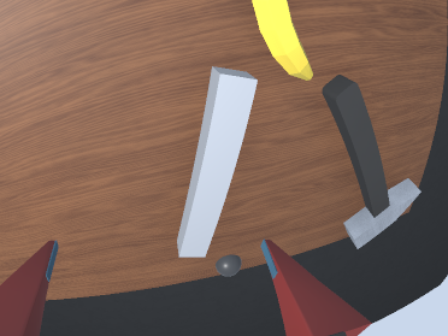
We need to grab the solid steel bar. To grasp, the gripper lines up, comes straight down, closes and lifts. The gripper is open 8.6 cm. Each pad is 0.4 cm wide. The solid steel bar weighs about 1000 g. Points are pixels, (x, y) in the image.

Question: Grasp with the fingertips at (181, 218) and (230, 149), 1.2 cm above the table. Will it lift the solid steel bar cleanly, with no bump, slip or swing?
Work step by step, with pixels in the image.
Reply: Way in: a finger hits the solid steel bar at (232, 154).
Answer: No.
